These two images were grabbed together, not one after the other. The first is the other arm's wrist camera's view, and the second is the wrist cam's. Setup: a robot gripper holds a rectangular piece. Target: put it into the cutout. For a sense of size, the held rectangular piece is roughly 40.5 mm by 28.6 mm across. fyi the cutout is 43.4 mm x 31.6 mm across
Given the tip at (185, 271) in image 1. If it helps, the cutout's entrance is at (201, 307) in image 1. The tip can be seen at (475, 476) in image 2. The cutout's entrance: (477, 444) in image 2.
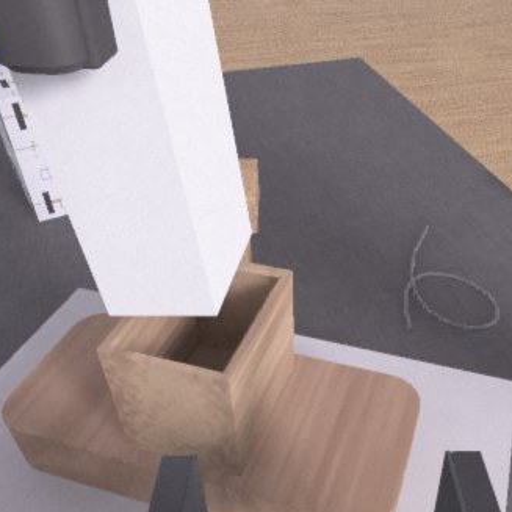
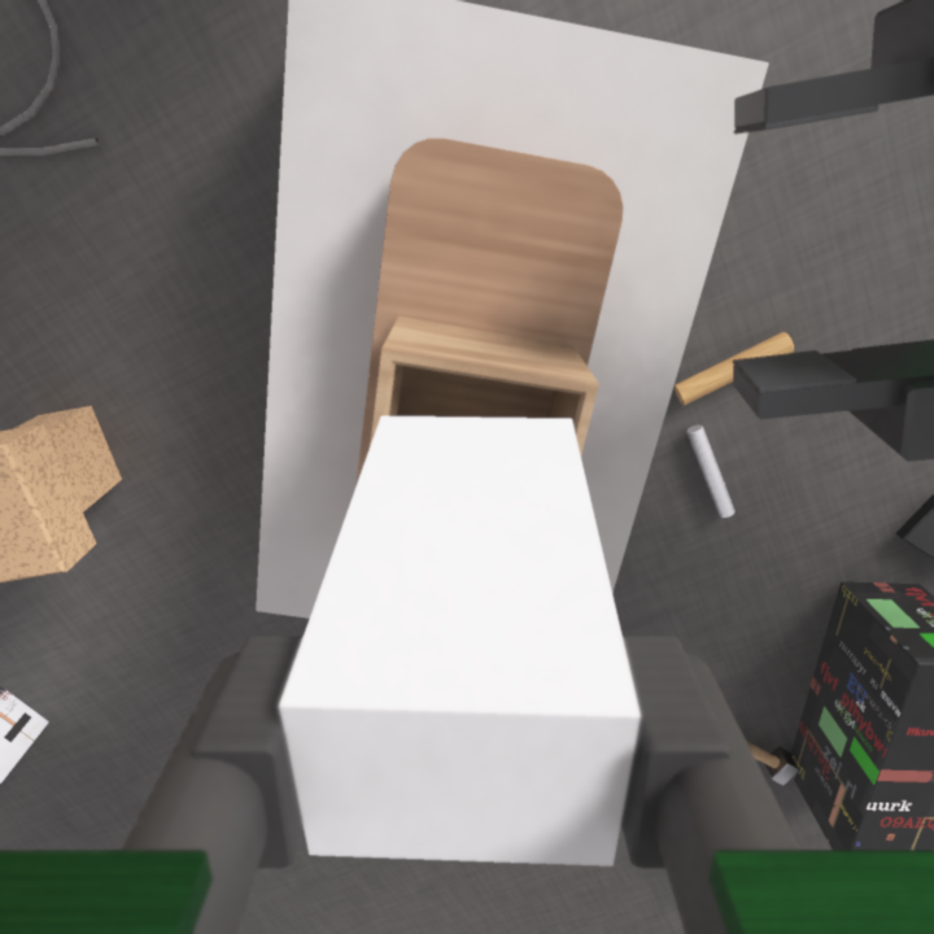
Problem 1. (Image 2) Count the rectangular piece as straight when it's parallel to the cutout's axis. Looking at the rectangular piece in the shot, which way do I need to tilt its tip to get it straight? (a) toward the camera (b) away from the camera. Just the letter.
b
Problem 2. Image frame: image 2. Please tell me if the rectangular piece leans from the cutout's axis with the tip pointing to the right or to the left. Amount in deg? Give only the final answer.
Right, 2°
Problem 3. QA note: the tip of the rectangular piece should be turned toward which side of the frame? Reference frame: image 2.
Left
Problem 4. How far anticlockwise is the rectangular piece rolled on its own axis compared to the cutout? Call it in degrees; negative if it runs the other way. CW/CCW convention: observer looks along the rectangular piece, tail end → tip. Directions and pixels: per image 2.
9
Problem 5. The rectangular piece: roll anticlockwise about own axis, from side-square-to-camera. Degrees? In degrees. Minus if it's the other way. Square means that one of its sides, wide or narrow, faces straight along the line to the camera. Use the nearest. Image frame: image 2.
2
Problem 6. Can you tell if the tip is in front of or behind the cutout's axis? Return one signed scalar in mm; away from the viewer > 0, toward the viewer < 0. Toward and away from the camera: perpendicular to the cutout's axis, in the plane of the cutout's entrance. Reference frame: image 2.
3.1
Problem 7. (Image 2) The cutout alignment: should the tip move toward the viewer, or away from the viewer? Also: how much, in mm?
Toward, 3.1 mm
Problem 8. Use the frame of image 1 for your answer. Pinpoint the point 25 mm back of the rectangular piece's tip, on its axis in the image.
(161, 184)
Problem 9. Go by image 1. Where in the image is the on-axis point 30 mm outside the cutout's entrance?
(187, 213)
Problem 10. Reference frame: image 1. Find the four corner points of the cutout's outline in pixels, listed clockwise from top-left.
(185, 257), (278, 274), (221, 369), (114, 344)
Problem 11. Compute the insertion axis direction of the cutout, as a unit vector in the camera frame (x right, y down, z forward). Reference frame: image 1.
[0.00, 0.70, 0.71]
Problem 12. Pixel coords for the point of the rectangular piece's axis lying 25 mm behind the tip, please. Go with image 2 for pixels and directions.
(472, 541)
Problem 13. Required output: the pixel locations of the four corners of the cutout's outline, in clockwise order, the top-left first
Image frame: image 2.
(394, 365), (581, 395), (552, 516), (379, 490)
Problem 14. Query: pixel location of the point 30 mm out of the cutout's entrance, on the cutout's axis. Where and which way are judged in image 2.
(479, 497)
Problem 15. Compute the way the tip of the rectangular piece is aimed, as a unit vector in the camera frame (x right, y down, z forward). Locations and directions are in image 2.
[0.04, -0.49, 0.87]
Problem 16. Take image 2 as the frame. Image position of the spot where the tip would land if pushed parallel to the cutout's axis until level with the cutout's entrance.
(475, 456)
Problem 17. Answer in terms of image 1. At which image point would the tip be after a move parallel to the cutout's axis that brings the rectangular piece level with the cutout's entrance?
(191, 305)
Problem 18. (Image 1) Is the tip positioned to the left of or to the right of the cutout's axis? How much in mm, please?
Left, 2.7 mm
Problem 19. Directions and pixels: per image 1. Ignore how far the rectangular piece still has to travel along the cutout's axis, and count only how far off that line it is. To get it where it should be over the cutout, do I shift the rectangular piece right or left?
right
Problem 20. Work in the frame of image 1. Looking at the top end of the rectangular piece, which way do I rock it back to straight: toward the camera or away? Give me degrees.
Toward the camera, 5°
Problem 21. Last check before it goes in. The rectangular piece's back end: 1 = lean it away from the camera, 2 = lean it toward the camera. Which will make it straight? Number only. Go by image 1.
2
